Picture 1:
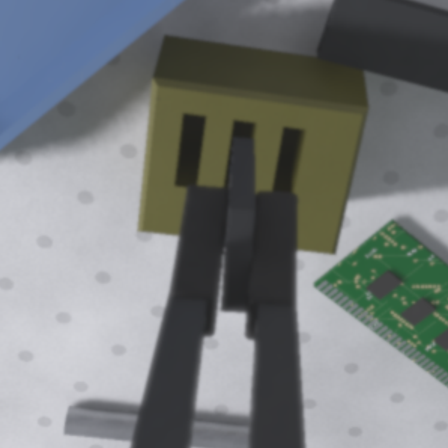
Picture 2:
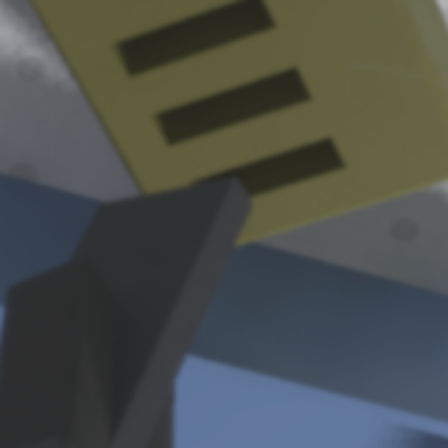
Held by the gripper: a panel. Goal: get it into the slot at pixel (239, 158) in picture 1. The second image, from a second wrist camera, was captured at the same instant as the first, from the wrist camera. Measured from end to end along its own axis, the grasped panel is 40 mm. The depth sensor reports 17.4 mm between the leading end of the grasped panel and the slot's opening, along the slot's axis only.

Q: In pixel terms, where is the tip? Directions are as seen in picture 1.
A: (240, 181)

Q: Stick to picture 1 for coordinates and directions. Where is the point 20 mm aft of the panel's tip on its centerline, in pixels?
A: (239, 216)

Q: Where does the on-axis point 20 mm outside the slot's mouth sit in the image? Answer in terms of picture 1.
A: (234, 210)

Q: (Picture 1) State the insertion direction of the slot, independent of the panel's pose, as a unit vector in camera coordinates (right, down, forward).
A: [-0.04, -0.48, 0.87]

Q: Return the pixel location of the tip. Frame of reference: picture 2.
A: (176, 202)

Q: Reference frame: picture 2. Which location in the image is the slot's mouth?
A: (231, 107)

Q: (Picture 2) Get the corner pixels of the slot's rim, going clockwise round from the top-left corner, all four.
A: (150, 115), (296, 66), (313, 99), (168, 146)

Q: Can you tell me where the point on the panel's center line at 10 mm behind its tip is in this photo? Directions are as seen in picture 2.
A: (147, 261)

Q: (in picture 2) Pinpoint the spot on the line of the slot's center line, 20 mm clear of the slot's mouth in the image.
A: (220, 205)

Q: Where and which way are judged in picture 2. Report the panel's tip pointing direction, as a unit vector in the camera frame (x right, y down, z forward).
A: [0.29, -0.63, 0.72]

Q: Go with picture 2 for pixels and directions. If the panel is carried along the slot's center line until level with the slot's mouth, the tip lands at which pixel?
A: (188, 118)

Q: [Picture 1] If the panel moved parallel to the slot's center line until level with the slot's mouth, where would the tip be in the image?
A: (244, 137)

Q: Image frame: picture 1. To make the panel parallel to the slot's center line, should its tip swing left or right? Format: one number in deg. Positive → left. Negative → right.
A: -1

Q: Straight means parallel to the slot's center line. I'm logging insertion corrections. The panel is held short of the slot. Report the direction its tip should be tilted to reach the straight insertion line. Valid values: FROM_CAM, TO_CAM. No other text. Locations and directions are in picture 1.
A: TO_CAM

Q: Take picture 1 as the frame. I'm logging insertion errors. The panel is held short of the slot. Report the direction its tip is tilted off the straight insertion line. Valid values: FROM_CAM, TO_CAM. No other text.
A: FROM_CAM

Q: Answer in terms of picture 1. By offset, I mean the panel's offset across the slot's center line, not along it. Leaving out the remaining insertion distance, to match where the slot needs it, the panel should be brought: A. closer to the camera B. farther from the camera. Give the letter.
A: B

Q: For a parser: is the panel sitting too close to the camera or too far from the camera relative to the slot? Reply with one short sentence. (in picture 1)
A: It is too close to the camera.
